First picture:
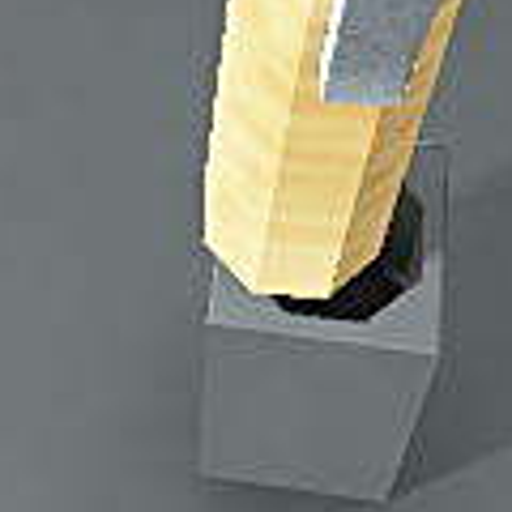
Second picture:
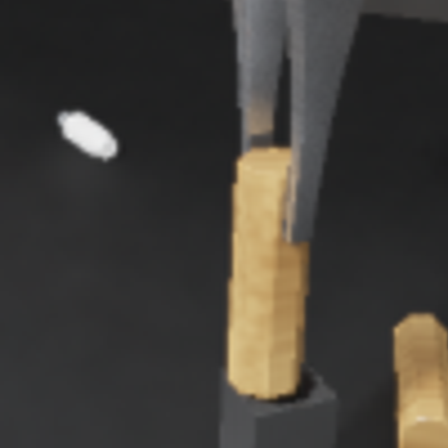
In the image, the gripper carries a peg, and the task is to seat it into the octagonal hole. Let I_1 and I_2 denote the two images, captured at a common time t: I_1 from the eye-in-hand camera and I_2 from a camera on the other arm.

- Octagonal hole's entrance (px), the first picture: [332, 230]
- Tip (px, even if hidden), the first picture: [290, 217]
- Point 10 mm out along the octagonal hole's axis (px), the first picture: [341, 181]
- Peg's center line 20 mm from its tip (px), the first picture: [315, 104]
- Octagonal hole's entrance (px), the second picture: [279, 383]
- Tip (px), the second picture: [263, 380]
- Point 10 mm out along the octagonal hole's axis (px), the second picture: [280, 345]
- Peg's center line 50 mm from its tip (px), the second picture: [275, 176]
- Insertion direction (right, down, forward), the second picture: [-0.05, 0.91, 0.41]
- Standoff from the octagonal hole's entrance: 1 mm
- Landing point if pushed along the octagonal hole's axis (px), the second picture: [263, 386]
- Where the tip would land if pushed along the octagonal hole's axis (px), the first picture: [289, 224]
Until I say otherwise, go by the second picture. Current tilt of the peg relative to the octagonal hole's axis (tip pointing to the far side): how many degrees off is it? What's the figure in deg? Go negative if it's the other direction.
-3
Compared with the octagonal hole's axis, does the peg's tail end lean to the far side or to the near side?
Far side
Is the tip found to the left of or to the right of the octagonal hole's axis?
Left
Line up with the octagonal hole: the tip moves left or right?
Right
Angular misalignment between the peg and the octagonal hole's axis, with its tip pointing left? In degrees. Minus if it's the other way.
+1
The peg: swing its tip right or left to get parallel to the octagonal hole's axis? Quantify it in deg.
Right, 1°
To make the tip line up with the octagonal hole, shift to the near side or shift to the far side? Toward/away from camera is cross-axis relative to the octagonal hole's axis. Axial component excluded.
Far side
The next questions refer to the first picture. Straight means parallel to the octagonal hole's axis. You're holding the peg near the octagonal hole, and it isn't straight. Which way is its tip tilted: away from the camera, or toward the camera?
toward
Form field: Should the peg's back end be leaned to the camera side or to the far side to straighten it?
The back end should be leaned 2° to the camera side.
